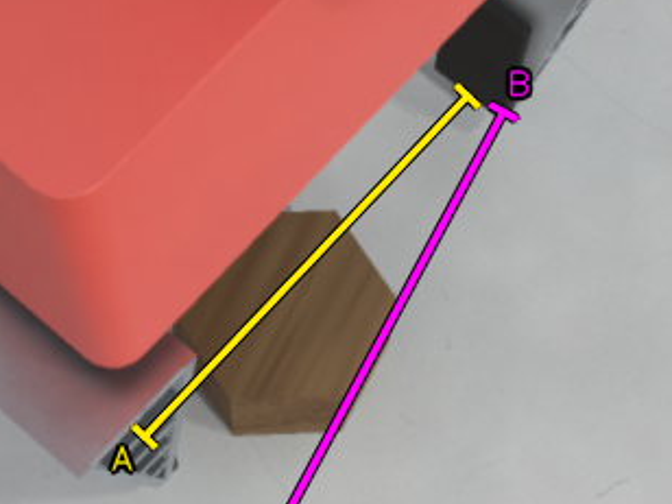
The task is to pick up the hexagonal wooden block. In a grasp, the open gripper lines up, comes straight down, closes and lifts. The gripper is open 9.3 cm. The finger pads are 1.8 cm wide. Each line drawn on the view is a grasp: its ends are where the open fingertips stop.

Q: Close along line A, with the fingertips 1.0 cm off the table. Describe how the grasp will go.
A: It's held firmly, and lifts cleanly.
